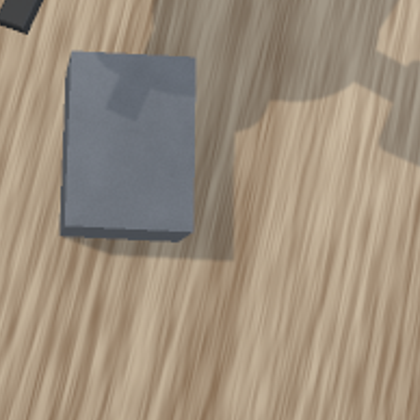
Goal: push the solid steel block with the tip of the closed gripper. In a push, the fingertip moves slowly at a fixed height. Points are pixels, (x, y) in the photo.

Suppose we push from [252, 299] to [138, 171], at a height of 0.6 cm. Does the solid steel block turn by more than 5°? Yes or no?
Yes
